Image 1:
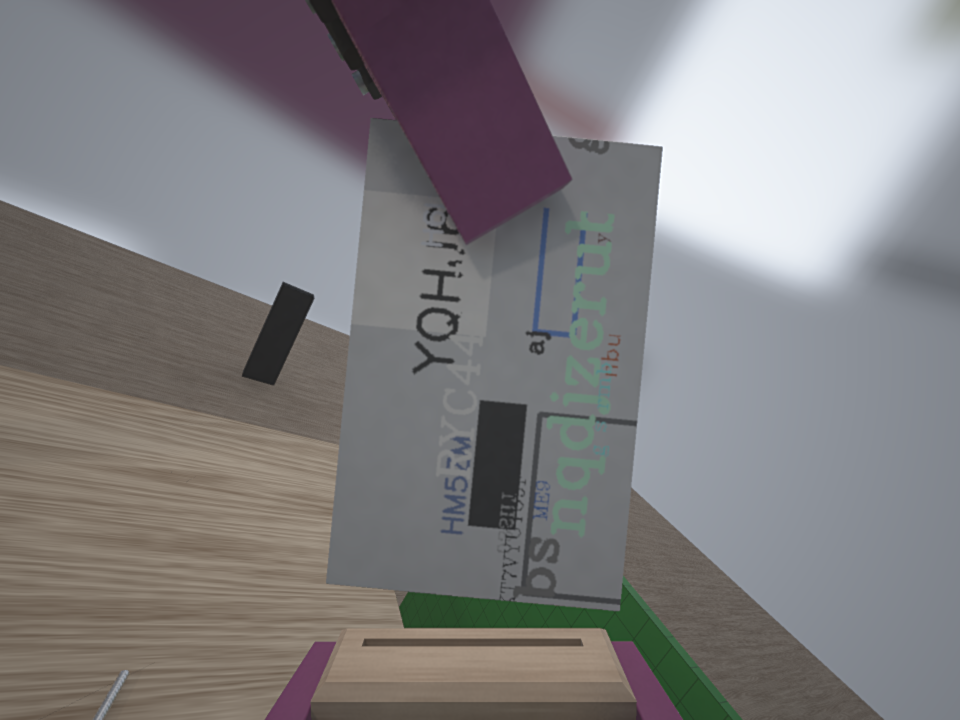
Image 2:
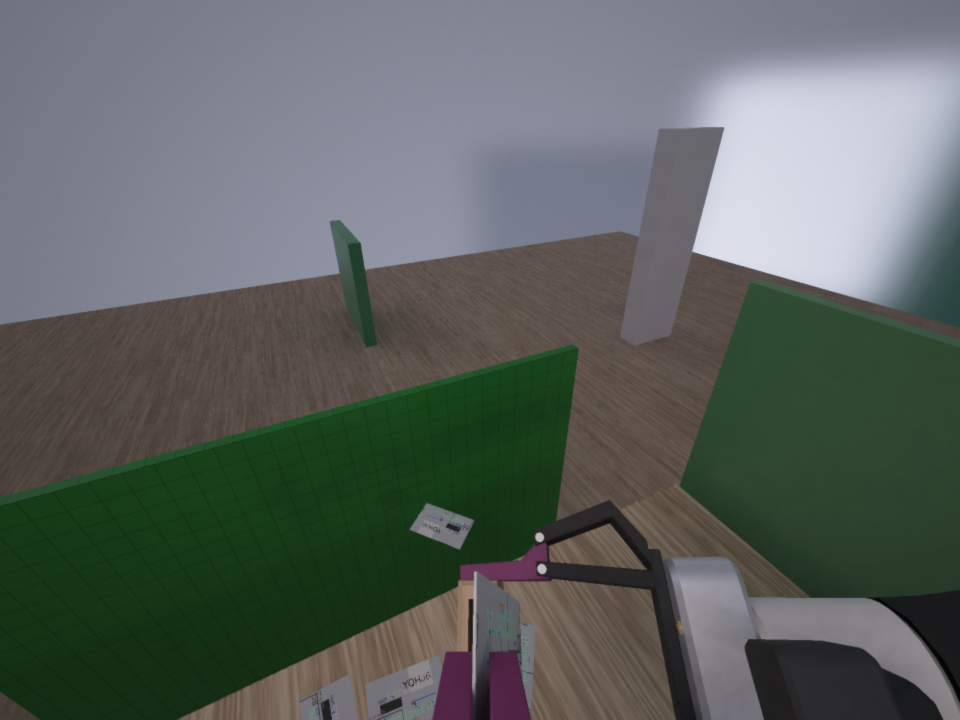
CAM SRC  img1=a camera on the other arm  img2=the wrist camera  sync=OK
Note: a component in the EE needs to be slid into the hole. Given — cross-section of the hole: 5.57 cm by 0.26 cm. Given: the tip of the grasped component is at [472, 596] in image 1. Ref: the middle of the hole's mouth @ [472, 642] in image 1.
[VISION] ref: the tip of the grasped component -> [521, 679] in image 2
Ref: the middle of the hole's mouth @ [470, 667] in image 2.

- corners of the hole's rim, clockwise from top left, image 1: [364, 638], [580, 638], [583, 646], [361, 646]
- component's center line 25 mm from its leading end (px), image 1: [485, 461]
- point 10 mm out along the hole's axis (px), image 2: [467, 670]
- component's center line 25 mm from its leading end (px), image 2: [512, 683]
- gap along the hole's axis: 30.4 mm
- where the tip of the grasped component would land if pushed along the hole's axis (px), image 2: [524, 668]
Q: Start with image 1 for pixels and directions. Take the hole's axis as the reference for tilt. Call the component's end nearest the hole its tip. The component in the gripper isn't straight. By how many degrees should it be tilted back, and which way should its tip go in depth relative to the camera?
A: 5.1°, tip away from the camera
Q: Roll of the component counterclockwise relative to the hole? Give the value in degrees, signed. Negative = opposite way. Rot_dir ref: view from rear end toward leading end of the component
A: 0.0
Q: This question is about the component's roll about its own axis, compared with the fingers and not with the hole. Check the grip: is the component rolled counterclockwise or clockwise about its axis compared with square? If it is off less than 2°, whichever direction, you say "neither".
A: neither
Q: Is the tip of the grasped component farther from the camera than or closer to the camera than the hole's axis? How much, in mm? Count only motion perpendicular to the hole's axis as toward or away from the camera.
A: 25.4 mm closer
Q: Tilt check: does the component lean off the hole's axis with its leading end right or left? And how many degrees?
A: 5.5° left
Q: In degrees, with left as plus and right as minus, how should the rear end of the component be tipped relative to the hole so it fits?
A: +5.5°
